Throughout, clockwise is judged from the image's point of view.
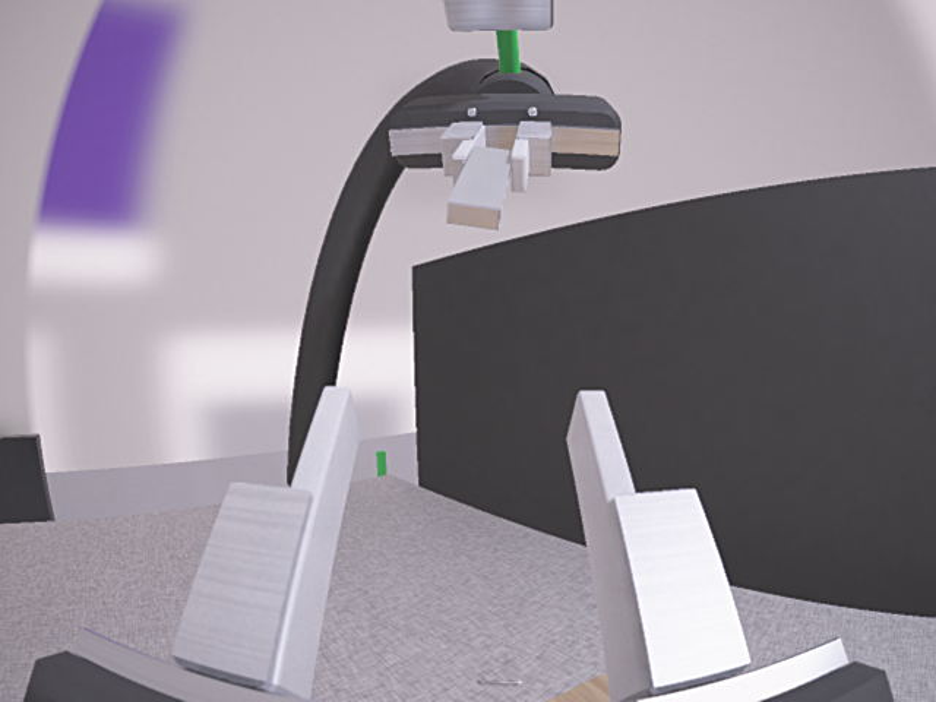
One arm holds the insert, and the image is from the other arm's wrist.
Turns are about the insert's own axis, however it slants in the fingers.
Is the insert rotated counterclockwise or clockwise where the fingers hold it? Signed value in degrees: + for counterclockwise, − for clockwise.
-8

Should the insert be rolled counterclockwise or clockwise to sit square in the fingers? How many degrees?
8° counterclockwise
